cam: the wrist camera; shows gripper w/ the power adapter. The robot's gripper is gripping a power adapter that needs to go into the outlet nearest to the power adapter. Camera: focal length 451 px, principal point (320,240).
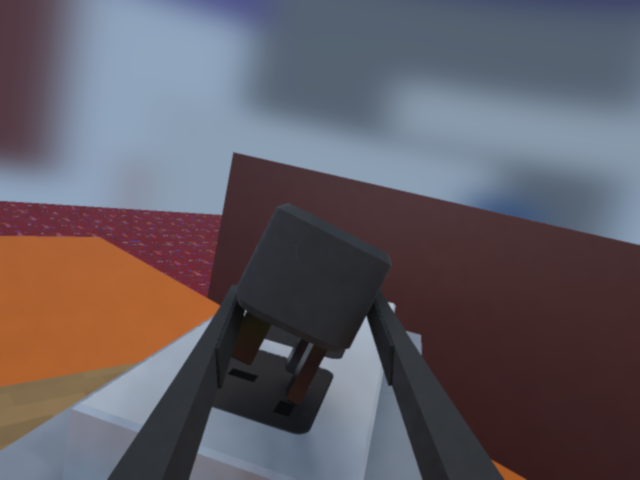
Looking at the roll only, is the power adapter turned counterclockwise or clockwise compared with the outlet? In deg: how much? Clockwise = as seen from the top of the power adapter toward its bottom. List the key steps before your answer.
Across its bottom, its midline runs from (225,352) to (297,385)
Matched to the outlet, that would run from (228,349) to (296,389)
So it's rolled about 15° counterclockwise
Answer: counterclockwise, 15 deg
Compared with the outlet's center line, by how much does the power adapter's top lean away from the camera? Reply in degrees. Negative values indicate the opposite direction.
7
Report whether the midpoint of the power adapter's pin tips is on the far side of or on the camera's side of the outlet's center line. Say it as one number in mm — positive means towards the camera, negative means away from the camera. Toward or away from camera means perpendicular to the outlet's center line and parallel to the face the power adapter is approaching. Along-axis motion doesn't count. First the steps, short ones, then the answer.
Bottom at (261,369), outlet at (265,382)
Gap along the axis ≈ 7.5 mm
Pushed straight in, it lands at (256,392)
Its miss has a component of 12.3 px towards the camera
Scale that way ≈ 1.66 px/mm
Offset = 12.3 / 1.66 = 7.4 mm
Answer: 7.4
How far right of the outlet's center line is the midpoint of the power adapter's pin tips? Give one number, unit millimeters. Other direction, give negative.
-1.9
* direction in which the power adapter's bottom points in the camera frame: [-0.45, 0.89, 0.02]
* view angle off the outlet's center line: 62 deg
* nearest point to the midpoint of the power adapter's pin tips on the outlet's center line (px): (270,359)
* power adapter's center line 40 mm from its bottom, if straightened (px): (289,236)
